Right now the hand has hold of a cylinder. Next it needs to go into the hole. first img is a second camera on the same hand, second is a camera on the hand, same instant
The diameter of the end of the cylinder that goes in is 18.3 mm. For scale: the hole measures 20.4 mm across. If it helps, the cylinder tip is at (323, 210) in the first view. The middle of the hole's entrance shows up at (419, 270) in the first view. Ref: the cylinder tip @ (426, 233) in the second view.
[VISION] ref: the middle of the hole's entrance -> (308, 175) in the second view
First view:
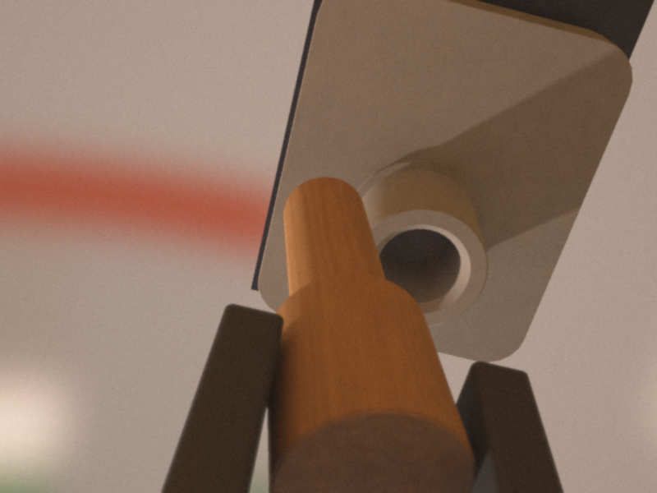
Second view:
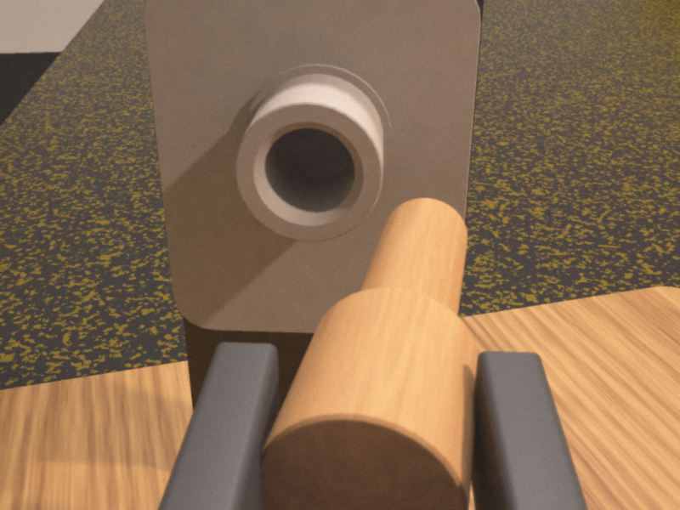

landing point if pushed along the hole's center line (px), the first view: (324, 203)
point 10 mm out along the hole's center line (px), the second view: (304, 192)
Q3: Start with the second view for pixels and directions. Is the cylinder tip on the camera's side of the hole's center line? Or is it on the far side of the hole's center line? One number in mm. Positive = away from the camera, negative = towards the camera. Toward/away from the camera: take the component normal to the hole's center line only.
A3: 10.3
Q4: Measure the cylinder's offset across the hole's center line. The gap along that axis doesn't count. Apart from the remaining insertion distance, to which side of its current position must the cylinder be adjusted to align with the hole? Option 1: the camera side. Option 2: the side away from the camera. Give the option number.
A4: 1
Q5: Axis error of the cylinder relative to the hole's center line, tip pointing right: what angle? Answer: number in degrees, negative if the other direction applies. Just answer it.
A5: 8
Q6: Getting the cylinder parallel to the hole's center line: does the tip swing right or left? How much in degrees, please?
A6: left, 8 degrees
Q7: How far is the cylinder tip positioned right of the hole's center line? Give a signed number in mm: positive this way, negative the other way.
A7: 26.8
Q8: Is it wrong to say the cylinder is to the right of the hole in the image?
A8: No
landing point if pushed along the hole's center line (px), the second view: (425, 225)
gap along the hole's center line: 4.3 mm
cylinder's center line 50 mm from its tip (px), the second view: (395, 357)
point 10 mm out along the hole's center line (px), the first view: (422, 291)
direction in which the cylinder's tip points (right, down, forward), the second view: [0.20, -0.43, 0.88]
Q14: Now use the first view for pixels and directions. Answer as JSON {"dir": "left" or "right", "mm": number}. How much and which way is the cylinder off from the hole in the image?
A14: {"dir": "left", "mm": 22.6}
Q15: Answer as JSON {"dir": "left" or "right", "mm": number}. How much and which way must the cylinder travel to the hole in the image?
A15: {"dir": "right", "mm": 22.6}
